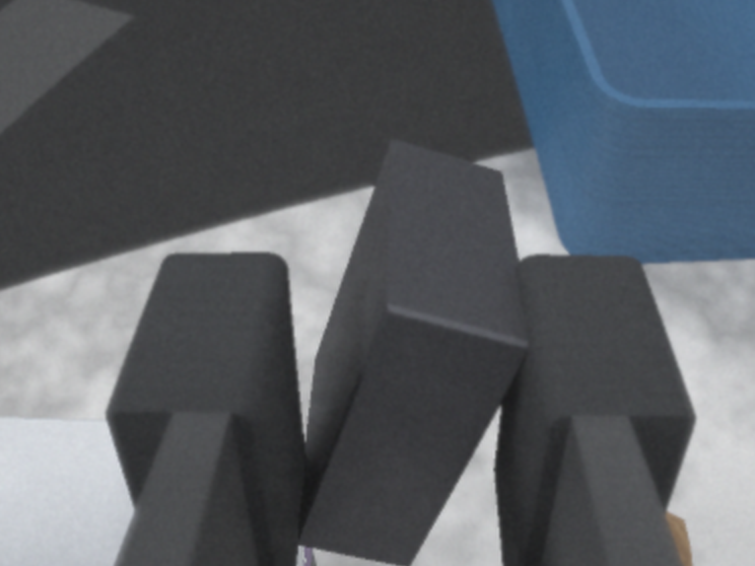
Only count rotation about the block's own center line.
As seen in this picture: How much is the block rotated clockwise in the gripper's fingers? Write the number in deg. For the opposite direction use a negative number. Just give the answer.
18

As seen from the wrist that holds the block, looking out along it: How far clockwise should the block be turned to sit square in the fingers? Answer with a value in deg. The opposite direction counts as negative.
-18

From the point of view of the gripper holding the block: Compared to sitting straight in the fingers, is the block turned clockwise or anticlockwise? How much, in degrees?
18° clockwise
